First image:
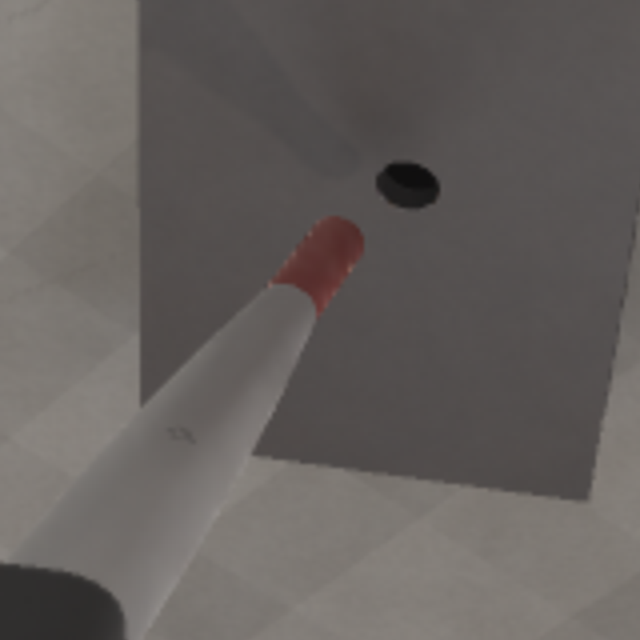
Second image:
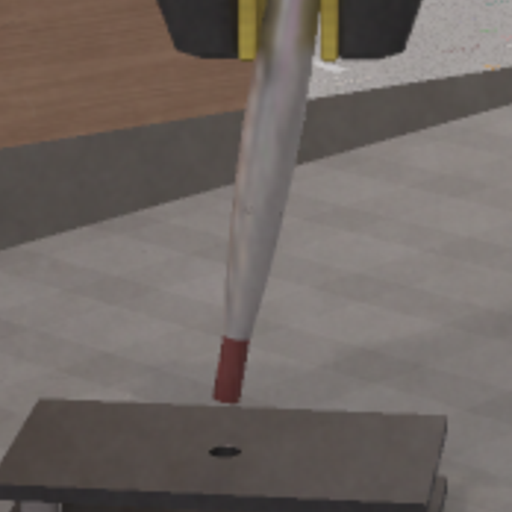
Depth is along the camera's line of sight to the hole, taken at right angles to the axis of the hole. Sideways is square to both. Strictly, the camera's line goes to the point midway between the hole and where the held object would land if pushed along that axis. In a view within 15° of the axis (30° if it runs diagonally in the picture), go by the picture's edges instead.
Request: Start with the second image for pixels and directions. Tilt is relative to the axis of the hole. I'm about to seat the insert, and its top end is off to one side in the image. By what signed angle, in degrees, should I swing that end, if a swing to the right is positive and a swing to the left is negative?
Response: -10°
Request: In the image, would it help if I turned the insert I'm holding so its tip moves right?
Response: Yes
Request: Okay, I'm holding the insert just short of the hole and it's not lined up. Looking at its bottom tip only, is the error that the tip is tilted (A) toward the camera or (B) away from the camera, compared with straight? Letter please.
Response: A
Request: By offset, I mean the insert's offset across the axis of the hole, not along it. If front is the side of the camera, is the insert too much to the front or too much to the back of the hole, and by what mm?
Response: Too much to the back, 3.1 mm.
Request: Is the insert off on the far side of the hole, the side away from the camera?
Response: Yes
